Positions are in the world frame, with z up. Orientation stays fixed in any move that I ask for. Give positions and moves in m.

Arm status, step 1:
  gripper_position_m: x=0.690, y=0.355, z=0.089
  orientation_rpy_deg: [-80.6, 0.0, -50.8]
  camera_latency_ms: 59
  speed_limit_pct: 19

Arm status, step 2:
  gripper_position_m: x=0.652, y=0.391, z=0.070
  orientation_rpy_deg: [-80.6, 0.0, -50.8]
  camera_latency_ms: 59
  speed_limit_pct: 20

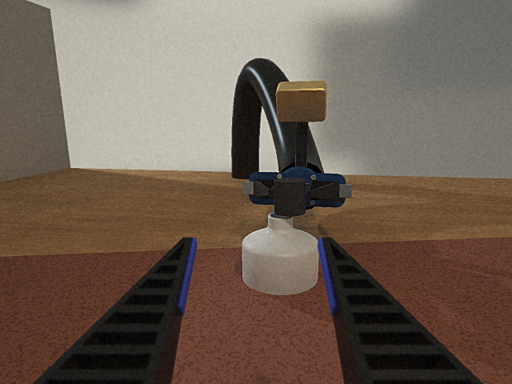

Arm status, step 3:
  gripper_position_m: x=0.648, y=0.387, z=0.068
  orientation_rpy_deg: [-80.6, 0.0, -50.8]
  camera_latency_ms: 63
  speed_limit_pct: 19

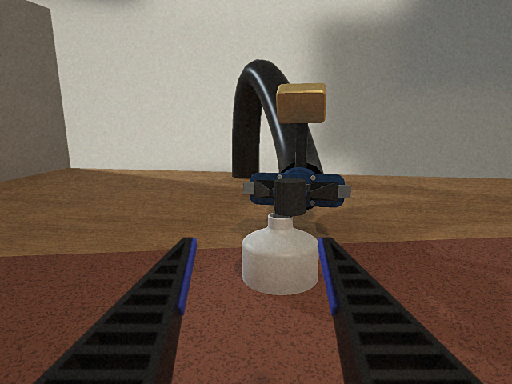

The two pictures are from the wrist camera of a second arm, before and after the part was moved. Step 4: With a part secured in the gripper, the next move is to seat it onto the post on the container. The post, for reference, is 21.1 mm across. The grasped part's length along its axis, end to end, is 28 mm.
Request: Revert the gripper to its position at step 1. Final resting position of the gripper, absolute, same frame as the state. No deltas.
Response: x=0.690, y=0.355, z=0.089
